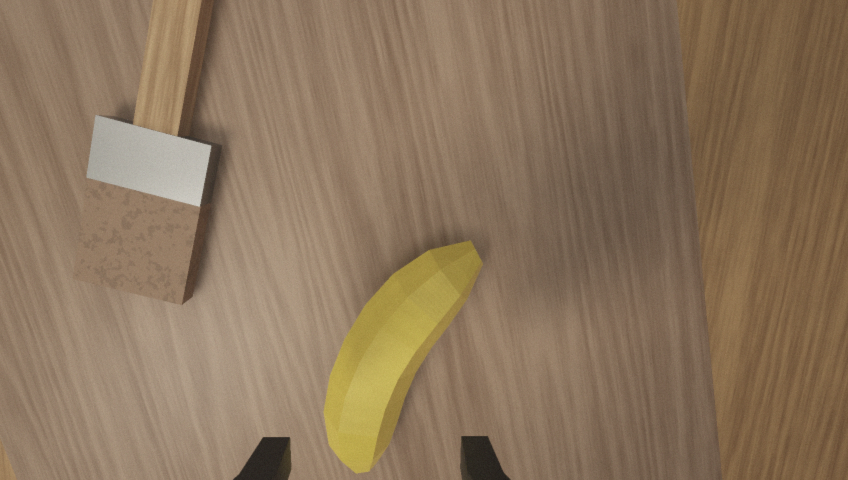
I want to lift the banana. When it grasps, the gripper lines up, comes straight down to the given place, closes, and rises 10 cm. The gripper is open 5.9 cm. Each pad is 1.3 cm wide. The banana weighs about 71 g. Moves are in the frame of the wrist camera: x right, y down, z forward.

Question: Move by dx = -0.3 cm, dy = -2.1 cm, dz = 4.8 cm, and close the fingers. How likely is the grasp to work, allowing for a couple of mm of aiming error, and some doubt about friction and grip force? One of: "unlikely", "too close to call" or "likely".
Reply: unlikely
